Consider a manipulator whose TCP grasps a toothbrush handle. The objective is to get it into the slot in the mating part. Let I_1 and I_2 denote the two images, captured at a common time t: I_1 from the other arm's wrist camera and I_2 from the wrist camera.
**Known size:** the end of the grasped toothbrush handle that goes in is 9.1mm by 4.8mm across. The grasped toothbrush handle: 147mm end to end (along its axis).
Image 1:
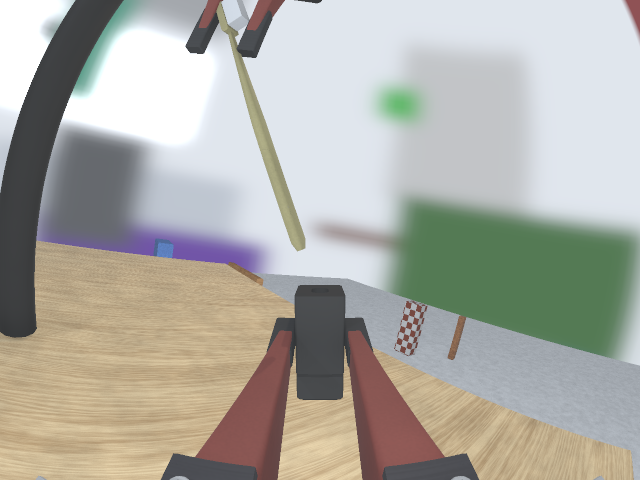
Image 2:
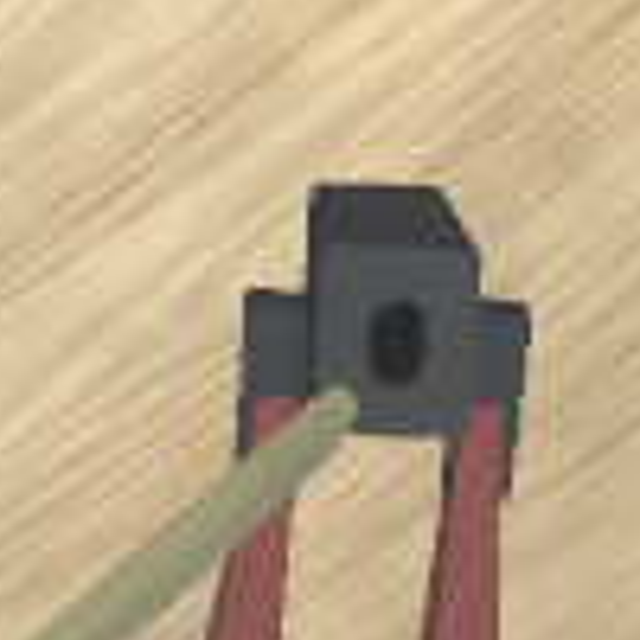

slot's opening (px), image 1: (319, 290)
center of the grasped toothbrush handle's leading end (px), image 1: (301, 249)
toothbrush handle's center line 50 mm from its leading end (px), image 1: (265, 144)
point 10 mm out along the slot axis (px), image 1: (319, 268)
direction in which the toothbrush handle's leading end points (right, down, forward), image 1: [0.33, 0.94, 0.02]
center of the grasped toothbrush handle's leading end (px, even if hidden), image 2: (340, 413)
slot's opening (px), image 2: (396, 343)
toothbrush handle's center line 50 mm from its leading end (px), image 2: (196, 539)
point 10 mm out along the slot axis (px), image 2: (402, 363)
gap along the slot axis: 19 mm
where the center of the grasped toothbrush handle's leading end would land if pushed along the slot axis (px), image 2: (334, 372)
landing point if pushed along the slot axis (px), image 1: (301, 292)

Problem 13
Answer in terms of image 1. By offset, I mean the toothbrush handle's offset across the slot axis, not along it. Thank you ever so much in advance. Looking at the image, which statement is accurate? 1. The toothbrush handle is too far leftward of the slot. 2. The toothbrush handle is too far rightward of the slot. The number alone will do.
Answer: 1

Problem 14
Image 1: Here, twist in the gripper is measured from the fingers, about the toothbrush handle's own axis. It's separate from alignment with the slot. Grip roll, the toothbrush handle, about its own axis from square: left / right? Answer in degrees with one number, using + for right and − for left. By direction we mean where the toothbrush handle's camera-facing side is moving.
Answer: -20.2

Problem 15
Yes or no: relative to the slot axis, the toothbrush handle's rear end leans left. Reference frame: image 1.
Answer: yes

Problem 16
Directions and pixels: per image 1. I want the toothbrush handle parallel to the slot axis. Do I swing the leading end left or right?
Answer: left

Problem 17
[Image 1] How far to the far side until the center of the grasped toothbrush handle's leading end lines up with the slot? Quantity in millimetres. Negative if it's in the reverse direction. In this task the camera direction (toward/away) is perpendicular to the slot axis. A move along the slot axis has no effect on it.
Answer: 4

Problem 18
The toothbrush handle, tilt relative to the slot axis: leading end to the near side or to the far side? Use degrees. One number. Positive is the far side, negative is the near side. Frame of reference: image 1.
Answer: -1.0

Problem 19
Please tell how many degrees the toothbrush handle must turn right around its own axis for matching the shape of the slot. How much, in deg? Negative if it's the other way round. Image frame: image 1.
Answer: 20.0
